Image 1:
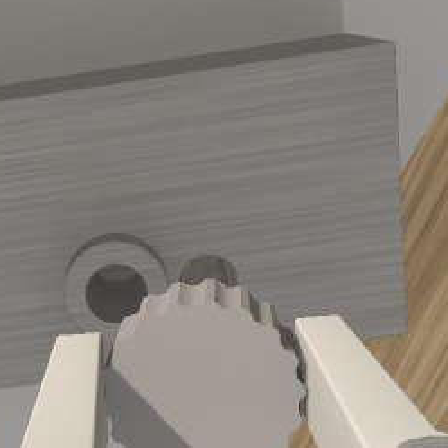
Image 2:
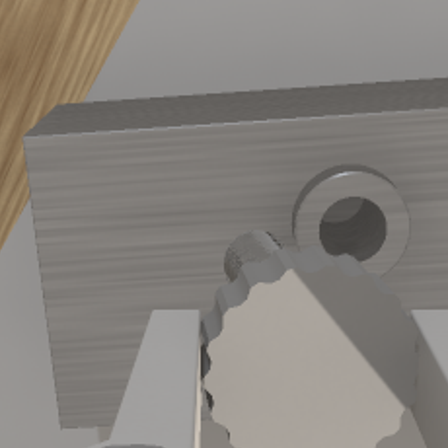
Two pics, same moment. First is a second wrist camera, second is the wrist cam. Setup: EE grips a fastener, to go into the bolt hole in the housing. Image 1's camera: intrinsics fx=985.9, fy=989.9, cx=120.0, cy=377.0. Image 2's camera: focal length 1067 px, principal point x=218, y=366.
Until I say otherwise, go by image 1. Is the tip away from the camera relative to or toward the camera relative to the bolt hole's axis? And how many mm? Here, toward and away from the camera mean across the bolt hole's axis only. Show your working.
Image 1: tip at x=209, y=282, bolt hole at x=116, y=294
Image 2: tip at x=255, y=261, bolt hole at x=352, y=230
Let g be the gap along the axis, d the offset away from image 1's camera, and s the offset to the right in image 1
s ≈ 18.5 mm
In image 1 it looks -2.4 mm out along the axis: 0.28 g + 0.95 d - 0.16 s = -2.4
In image 2 it looks -2.8 mm out along the axis: 0.27 g - 0.88 d - 0.38 s = -2.8
Solving: g = 9.0 mm, d = -2.1 mm
=> toward, 2.1 mm
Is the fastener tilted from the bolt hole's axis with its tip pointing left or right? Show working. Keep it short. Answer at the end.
Tip at x=209, y=282
50 mm back along its center line: x=202, y=381
If it were straight, that would be at x=237, y=375
The difference has a component of 35.1 px left
At about 6.85 px/mm, that's 35.1 / 6.85 = 5.1 mm
Its rear end leans asin(5.1 / 50) = 6° that way, so its tip points right
=> right
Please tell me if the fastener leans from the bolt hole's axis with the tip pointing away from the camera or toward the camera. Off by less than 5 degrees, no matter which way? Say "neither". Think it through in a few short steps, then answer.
If it were straight, the fastener would be seen about 16° from end-on
It's seen about 17° from end-on
Its rear end leans 17 - 16 = 1° away from the camera, so its tip points toward the camera
=> neither
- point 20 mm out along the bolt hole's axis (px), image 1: x=115, y=324
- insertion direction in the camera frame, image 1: [0.00, -0.36, 0.93]
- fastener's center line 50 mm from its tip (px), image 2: x=305, y=356
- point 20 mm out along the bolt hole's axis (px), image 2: x=367, y=259
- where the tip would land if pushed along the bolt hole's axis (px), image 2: x=253, y=248
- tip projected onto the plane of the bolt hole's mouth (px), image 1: x=205, y=270
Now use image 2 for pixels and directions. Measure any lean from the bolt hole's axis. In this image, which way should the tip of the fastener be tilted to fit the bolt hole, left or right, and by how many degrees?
Right, 6 degrees
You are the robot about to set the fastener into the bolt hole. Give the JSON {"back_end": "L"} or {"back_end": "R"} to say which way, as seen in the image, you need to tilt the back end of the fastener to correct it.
{"back_end": "L"}
